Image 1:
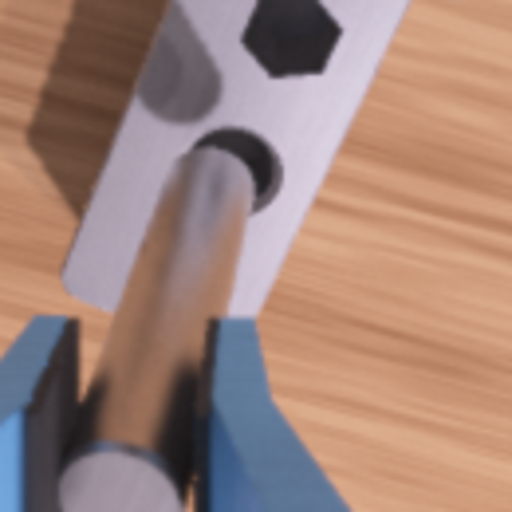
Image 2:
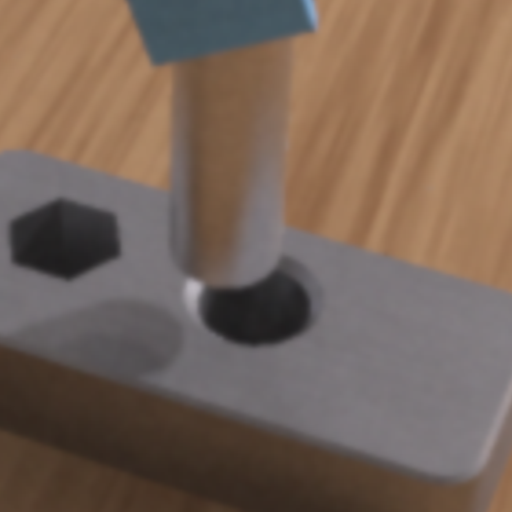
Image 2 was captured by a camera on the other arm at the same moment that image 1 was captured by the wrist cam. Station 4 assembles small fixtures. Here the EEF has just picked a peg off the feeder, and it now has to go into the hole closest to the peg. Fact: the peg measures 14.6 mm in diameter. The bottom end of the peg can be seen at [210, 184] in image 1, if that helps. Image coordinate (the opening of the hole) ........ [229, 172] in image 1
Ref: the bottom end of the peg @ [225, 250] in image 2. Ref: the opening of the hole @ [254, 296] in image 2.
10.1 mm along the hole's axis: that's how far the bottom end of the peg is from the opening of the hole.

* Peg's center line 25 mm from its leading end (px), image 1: [180, 286]
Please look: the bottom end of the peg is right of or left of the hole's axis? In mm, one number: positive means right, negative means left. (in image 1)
-2.8
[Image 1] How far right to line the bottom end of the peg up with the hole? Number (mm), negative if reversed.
+2.8
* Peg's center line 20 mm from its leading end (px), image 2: [229, 137]
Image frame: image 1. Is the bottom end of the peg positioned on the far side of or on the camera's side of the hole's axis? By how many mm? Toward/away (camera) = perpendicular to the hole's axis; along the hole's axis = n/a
Camera's side, 3.8 mm
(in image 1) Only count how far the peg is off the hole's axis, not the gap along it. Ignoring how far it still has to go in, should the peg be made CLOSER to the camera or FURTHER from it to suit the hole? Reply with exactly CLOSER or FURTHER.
FURTHER
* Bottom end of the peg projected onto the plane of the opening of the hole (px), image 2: [223, 306]
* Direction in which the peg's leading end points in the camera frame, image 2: [-0.05, 0.76, 0.65]
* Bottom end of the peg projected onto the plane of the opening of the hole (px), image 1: [216, 151]
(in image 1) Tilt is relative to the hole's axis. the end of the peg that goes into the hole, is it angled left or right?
right
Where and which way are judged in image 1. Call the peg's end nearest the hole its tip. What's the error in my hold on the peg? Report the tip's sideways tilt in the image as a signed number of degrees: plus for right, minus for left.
3°
